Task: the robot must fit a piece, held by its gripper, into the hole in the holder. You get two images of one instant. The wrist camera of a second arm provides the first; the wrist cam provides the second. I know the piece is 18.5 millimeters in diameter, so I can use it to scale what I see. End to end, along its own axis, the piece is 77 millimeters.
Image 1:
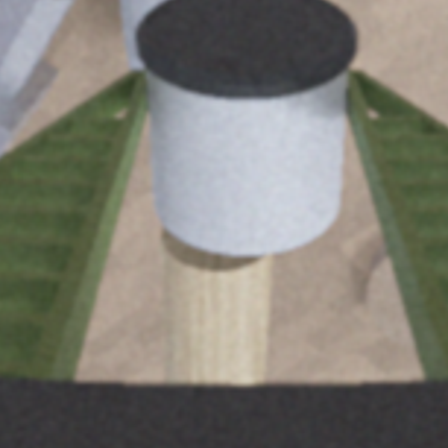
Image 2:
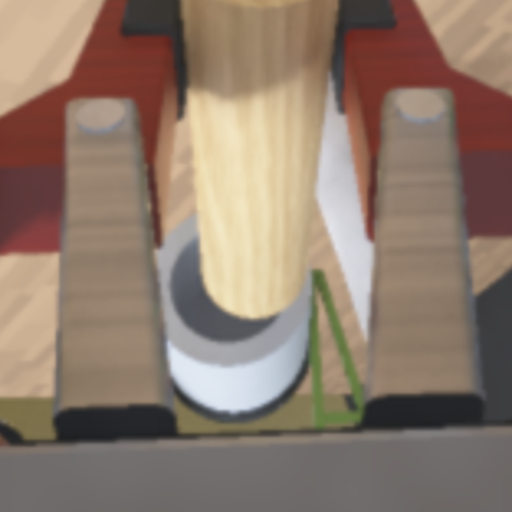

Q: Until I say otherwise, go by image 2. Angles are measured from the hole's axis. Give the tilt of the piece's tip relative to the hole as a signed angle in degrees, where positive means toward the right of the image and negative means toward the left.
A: -2°
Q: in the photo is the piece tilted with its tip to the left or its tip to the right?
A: left
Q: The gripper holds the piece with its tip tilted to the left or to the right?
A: The tip is tilted to the left.
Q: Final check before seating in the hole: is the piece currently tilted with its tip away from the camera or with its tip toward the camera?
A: It is tilted with its tip 3° toward the camera.
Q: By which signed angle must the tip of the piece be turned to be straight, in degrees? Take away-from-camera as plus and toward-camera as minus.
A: +3°
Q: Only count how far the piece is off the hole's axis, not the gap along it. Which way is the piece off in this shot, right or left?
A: It's off to the right.
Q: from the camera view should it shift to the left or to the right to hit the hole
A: to the left
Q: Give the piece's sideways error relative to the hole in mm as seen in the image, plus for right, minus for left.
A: +4.7 mm
